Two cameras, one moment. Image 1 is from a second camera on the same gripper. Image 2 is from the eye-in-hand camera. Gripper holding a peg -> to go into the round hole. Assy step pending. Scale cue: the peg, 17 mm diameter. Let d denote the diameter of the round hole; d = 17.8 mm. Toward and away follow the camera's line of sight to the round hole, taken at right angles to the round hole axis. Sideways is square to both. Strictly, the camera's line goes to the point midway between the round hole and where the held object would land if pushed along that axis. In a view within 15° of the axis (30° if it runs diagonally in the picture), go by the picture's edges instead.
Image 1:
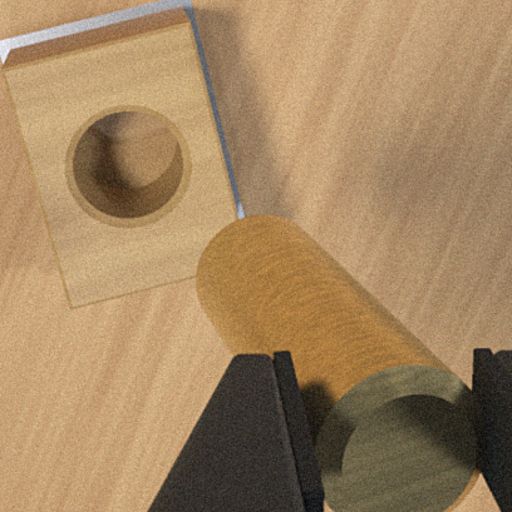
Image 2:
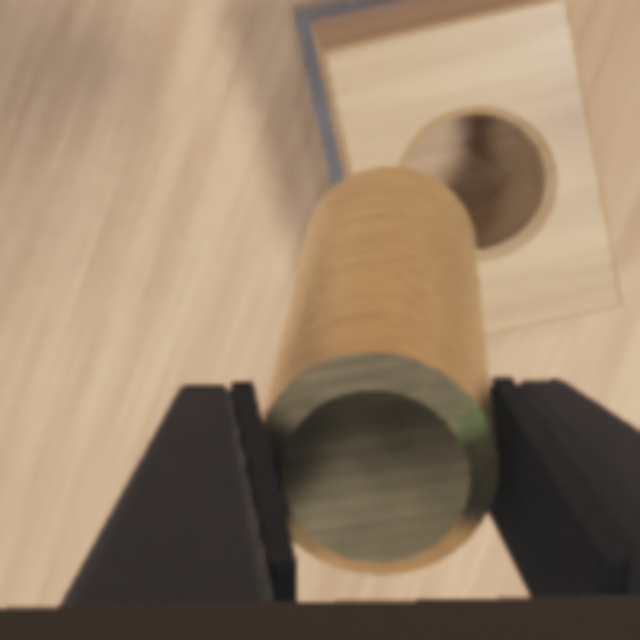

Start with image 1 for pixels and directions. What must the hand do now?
Swing the peg's tail end 8° left, pivoting on its tip. Move the peg 15.7 mm left and 4.9 mm up in the image. Then slide it straight in.
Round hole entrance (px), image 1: (128, 167)
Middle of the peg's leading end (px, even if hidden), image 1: (255, 272)
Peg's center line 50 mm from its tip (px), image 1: (386, 432)
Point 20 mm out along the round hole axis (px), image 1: (131, 199)
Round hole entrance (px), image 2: (476, 185)
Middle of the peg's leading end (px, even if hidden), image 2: (390, 242)
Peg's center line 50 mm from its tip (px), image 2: (377, 441)
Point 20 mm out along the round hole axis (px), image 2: (505, 230)
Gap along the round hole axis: 40.8 mm
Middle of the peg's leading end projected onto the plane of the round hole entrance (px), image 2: (352, 147)
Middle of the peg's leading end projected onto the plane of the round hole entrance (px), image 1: (225, 194)

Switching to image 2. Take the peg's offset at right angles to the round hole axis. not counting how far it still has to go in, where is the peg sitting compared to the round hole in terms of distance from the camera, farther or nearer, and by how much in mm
nearer, 11.8 mm
